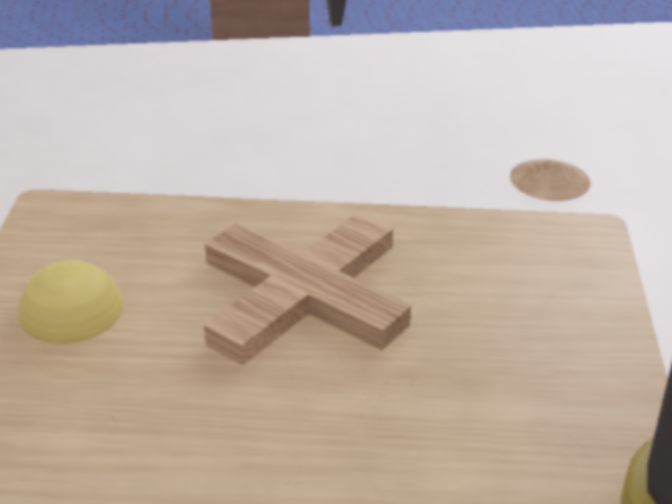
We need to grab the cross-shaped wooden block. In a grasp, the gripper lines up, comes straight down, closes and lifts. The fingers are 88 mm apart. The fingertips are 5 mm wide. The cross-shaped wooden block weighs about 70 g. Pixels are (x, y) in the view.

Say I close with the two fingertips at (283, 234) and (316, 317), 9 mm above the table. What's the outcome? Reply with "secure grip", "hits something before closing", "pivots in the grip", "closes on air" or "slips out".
secure grip
